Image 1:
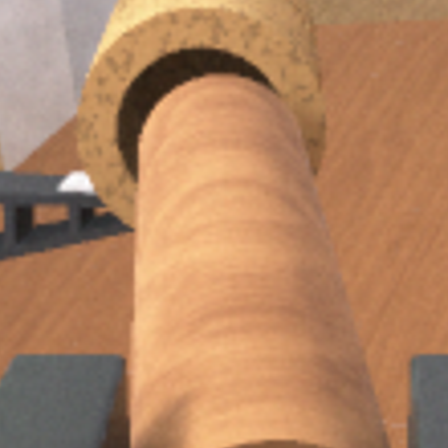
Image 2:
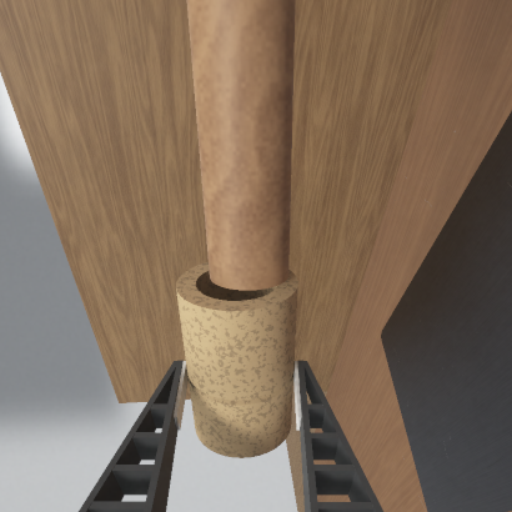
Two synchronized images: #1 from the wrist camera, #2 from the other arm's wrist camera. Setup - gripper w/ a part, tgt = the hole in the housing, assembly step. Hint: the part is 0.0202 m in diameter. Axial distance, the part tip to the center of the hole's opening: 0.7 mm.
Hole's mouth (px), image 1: (201, 130)
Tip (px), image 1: (221, 155)
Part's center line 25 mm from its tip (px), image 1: (228, 217)
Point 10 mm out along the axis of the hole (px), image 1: (198, 152)
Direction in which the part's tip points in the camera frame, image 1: [-0.09, -0.36, 0.93]
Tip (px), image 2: (249, 274)
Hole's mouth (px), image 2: (237, 281)
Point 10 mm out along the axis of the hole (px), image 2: (235, 242)
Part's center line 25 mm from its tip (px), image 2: (246, 167)
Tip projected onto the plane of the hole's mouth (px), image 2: (249, 277)
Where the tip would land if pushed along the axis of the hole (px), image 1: (221, 153)

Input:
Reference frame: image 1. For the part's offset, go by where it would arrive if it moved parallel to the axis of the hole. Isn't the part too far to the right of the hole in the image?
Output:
Yes

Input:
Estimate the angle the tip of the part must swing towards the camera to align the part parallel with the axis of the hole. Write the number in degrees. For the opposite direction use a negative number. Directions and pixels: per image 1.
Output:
1

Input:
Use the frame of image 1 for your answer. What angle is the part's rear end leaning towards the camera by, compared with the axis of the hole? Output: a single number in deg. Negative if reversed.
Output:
1

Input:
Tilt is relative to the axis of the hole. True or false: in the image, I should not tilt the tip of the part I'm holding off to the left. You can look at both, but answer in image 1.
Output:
True

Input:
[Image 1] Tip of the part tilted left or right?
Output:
Left

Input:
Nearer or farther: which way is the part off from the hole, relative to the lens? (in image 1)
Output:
Farther

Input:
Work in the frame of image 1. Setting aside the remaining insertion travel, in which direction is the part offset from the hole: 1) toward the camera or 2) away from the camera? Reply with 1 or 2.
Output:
2

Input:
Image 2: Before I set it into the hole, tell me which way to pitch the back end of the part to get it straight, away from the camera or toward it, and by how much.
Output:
Toward the camera by 3°

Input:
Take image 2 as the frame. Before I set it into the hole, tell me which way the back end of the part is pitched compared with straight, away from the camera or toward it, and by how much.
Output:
Away from the camera by 3°
